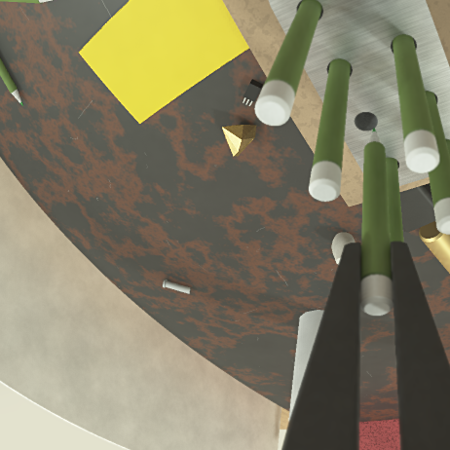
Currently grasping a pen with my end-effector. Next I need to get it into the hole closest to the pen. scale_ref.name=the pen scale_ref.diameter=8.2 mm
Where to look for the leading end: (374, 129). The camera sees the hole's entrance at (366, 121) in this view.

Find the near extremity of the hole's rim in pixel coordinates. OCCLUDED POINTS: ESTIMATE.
(365, 111)
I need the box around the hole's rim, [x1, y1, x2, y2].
[354, 111, 377, 131]
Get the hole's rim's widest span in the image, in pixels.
24
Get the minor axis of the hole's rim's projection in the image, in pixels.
19
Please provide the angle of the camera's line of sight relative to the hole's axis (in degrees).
35
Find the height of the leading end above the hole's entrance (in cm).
0.3
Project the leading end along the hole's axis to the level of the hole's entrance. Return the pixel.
(374, 124)
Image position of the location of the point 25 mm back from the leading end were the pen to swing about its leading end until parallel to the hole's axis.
(374, 168)
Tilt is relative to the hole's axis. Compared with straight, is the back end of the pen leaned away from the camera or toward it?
Toward the camera
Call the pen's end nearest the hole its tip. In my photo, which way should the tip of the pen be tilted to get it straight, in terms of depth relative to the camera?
Toward the camera
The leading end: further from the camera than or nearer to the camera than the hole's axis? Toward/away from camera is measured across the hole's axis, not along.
further
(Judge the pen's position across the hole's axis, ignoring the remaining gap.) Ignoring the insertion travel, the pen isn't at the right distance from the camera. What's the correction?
Bring it closer to the camera.
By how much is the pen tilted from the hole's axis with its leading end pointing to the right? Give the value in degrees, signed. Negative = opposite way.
0
